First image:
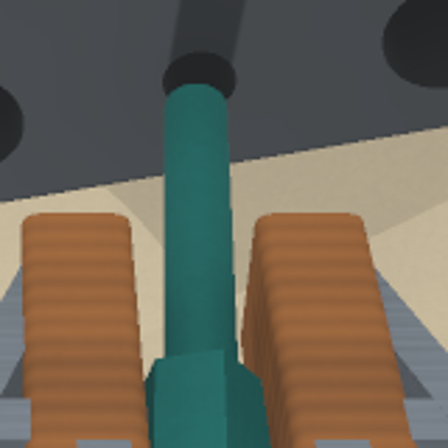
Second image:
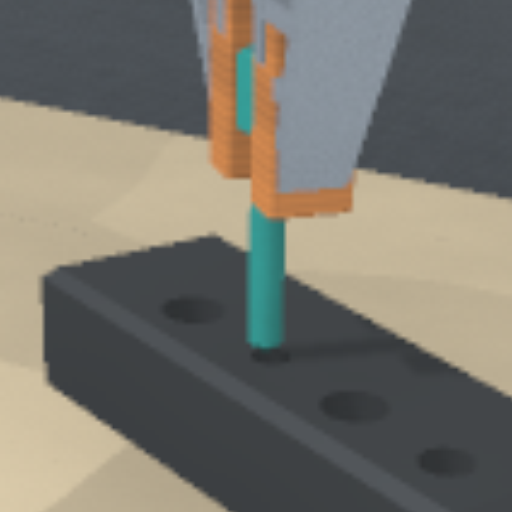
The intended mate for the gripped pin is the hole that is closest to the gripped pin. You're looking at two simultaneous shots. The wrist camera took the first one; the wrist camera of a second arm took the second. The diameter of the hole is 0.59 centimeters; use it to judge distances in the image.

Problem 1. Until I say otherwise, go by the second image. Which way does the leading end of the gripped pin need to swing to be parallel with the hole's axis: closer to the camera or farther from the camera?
farther

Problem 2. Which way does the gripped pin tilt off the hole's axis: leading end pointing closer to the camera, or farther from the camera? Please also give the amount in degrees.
3° closer
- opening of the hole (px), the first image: [199, 81]
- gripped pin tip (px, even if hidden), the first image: [195, 103]
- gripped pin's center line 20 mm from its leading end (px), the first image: [198, 273]
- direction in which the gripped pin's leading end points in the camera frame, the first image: [0.08, -0.61, 0.79]
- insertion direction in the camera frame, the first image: [0.02, -0.63, 0.78]
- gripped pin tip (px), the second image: [264, 344]
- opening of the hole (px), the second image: [271, 356]
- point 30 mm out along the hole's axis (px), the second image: [277, 157]
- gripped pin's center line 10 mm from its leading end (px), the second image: [266, 279]
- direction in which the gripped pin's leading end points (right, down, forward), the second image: [-0.09, 0.88, 0.46]
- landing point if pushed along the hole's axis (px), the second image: [264, 355]
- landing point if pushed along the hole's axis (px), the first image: [194, 90]
